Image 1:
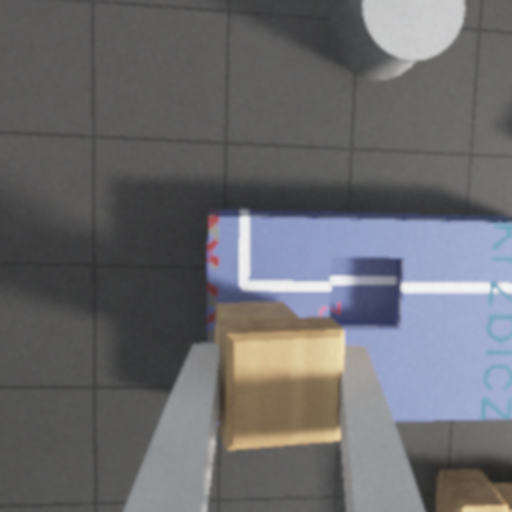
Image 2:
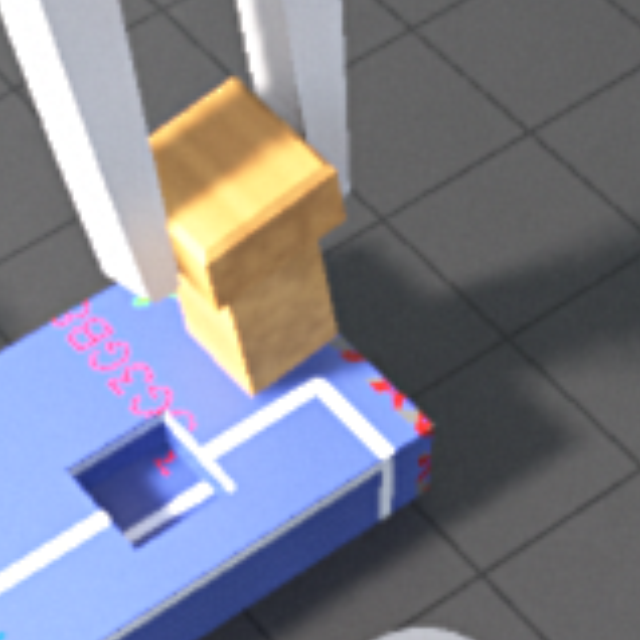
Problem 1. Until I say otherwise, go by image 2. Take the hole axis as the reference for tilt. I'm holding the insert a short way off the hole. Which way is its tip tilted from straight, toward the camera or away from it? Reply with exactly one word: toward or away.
away
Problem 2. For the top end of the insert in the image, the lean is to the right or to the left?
left
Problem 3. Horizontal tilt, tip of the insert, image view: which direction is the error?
Right
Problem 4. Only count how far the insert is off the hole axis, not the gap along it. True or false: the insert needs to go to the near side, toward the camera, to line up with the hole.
True
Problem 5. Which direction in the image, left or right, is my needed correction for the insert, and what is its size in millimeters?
Left, 14.7 mm
